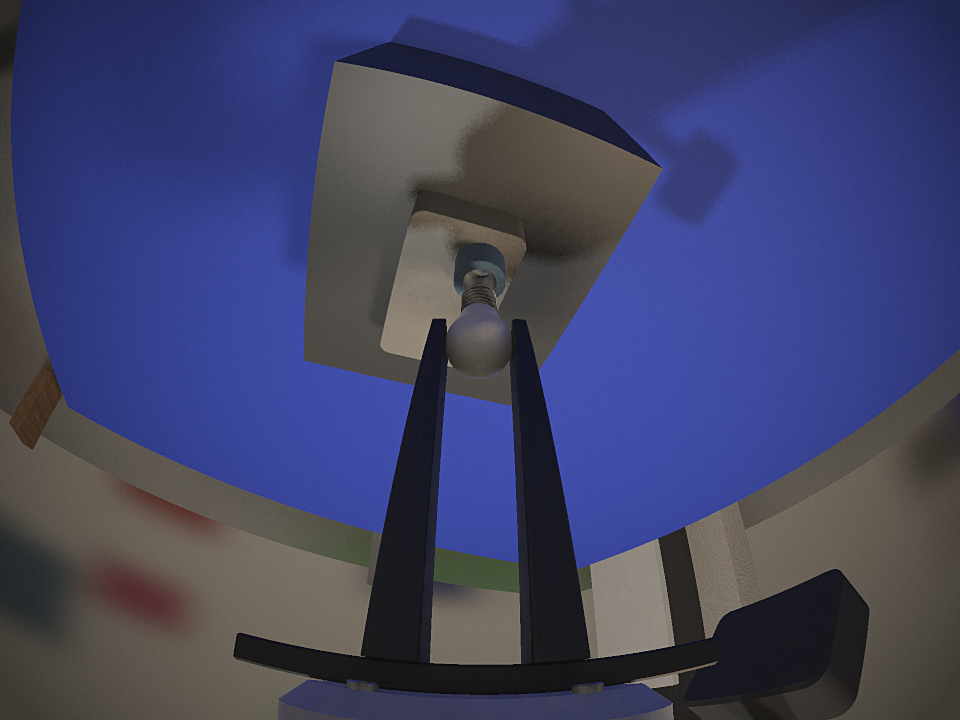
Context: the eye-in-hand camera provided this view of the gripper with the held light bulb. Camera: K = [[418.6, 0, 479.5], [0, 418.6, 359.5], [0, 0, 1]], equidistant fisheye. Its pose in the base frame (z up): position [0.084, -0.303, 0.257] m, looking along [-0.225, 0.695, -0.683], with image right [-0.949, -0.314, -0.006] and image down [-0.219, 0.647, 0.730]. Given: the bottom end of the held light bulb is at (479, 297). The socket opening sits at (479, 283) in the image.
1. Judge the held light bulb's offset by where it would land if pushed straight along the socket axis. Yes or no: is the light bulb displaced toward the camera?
Yes

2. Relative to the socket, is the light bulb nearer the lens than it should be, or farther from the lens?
Nearer

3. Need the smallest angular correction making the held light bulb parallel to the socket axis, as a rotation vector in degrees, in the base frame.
[-4, -1, 0]

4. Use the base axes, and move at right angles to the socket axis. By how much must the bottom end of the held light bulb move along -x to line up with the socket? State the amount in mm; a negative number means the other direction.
+1.2

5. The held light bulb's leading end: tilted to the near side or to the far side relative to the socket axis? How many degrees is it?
far side, 4°

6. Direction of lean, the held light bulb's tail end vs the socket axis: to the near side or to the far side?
near side

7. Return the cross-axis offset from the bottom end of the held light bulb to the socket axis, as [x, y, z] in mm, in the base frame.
[-1.2, 3.4, 0.0]

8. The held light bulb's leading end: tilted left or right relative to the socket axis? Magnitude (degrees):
0°

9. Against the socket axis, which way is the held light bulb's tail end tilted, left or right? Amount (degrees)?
0°

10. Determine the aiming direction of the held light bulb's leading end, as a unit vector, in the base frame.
[-0.02, 0.07, -1.00]

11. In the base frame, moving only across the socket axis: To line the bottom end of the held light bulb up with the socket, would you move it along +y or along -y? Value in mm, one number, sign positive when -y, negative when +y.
-3.4
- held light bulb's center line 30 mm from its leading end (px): (478, 356)
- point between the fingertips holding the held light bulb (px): (479, 336)
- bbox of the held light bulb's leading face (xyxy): [462, 282, 496, 310]
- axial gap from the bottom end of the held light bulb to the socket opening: 13.0 mm
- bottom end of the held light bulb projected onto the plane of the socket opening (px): (479, 275)
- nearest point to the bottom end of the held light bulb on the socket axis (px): (479, 305)
